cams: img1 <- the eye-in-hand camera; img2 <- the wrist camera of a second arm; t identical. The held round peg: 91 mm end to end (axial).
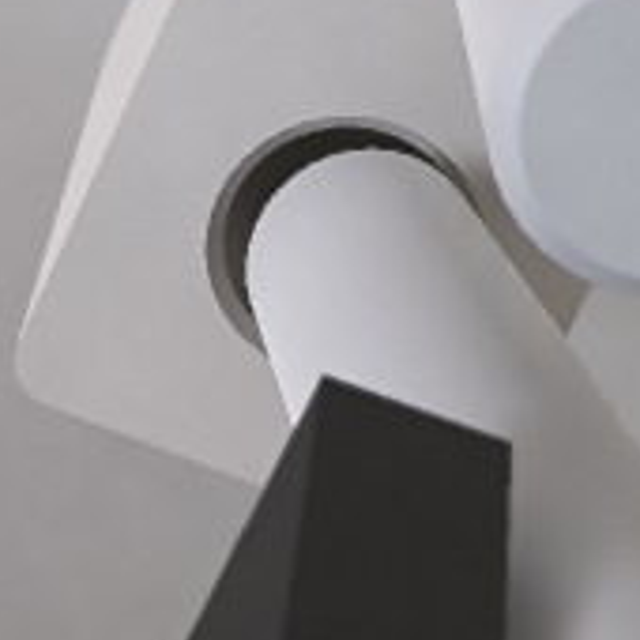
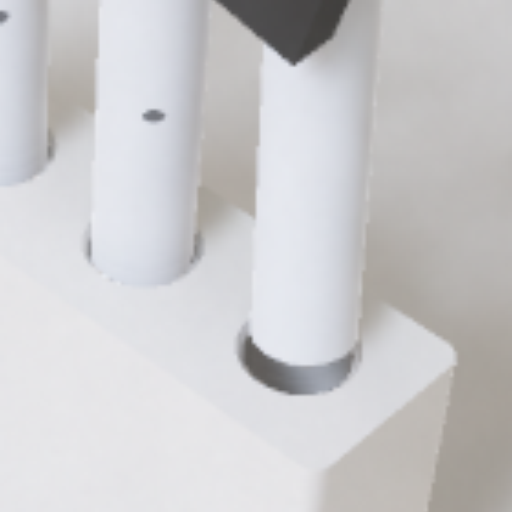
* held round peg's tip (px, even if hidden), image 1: (362, 259)
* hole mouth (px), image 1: (345, 248)
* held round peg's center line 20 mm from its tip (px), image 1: (424, 378)
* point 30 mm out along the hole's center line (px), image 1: (352, 493)
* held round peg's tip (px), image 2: (303, 339)
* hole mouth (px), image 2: (298, 349)
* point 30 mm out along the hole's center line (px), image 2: (320, 170)
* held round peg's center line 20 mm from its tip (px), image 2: (311, 206)
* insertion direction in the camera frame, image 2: [0.00, 0.68, 0.73]
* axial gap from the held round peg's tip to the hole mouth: 1.0 mm
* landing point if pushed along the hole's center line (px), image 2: (303, 344)
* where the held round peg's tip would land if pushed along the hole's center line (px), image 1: (362, 252)

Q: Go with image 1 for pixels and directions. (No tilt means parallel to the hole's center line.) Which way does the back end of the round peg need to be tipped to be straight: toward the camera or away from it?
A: The back end needs to be tipped away from the camera.

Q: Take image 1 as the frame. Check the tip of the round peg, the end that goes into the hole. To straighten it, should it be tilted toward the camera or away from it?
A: Toward the camera

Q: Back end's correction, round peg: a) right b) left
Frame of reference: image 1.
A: b

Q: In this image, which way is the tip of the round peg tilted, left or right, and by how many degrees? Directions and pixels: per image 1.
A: Left, 8 degrees

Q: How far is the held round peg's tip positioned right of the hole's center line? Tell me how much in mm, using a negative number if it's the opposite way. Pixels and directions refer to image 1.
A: 0.9

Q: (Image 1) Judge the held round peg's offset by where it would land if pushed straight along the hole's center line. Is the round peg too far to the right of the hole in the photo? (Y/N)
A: Y

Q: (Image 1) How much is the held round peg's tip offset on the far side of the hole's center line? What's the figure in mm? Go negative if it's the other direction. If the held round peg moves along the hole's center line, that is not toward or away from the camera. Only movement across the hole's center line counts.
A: 0.3

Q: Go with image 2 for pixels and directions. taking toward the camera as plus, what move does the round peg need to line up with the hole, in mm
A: +0.8 mm

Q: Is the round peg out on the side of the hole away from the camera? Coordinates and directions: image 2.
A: Yes
